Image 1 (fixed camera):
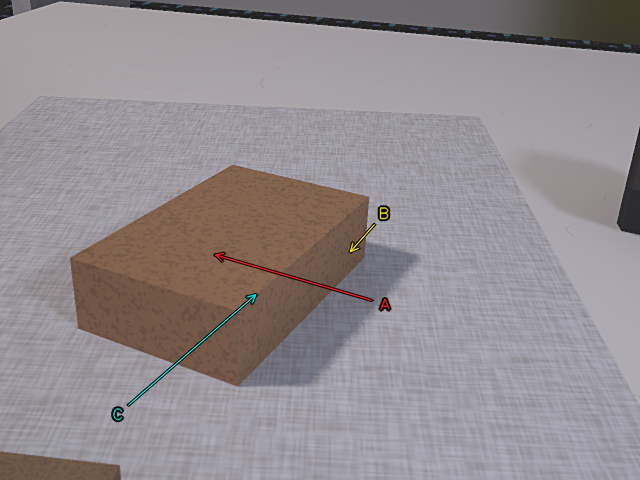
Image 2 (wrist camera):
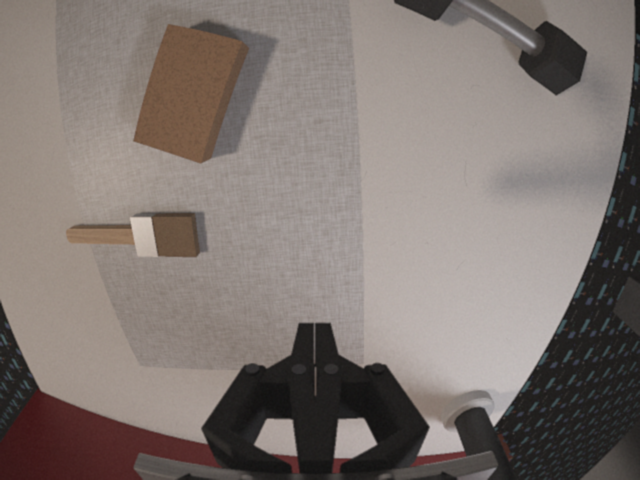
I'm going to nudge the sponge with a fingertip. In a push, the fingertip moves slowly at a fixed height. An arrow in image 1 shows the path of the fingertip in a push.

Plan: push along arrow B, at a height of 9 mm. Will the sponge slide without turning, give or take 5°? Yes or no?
No
